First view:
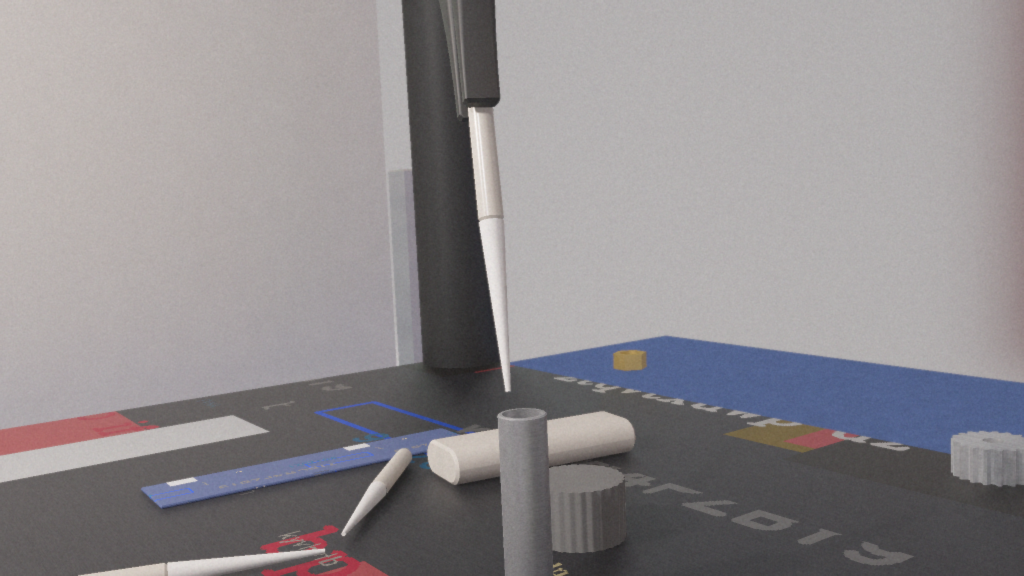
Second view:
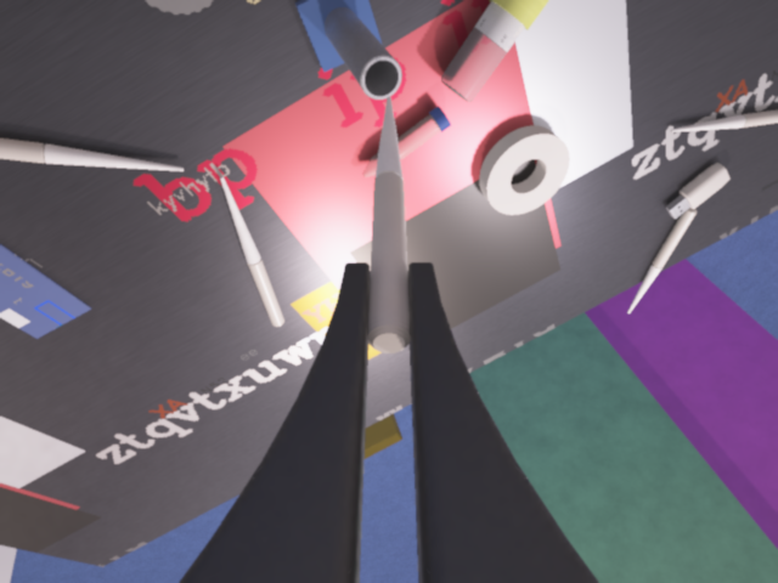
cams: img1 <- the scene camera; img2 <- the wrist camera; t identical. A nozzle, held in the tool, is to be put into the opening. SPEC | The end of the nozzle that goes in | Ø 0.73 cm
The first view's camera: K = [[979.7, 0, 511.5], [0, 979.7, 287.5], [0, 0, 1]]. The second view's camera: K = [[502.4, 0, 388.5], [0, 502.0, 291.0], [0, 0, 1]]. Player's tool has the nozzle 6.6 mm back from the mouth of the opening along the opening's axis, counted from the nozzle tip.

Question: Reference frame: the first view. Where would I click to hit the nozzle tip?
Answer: (508, 391)
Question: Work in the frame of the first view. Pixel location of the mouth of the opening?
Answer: (522, 413)
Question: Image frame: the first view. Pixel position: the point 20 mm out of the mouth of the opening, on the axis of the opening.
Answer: (519, 342)
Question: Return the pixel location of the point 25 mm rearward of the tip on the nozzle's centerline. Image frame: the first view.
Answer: (499, 303)
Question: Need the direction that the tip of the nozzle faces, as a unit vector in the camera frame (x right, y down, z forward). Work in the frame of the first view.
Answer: [0.10, 0.98, -0.20]
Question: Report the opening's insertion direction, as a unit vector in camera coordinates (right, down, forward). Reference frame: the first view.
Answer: [0.04, 0.99, 0.10]
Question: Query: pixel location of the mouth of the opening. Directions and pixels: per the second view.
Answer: (381, 78)
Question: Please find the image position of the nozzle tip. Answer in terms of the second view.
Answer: (389, 98)
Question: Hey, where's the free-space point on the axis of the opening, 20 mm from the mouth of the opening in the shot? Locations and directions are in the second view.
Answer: (401, 104)
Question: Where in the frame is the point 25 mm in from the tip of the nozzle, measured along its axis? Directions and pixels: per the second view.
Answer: (389, 136)
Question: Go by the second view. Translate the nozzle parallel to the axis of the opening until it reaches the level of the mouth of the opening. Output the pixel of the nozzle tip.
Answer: (382, 90)
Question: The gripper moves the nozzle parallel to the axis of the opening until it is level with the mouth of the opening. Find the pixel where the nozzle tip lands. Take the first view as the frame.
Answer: (509, 414)
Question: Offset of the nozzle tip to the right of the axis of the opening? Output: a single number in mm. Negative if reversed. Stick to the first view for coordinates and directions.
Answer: -4
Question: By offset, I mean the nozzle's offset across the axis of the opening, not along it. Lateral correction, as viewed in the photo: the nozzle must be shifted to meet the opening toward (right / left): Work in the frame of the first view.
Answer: Right
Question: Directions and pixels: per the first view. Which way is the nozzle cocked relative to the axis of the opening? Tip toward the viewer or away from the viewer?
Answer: toward
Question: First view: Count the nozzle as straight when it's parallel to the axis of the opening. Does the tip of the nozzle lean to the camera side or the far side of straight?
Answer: It leans to the camera side, by 17.2°.
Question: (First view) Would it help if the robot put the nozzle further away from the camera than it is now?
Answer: Yes
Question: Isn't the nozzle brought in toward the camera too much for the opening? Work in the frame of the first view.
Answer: Yes
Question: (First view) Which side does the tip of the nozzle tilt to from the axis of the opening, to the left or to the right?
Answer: right
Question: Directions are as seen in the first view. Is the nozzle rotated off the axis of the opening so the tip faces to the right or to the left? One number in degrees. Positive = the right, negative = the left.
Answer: 3.2
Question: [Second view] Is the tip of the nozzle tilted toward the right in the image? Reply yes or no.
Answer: yes
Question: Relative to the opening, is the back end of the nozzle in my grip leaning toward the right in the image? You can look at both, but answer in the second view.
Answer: No
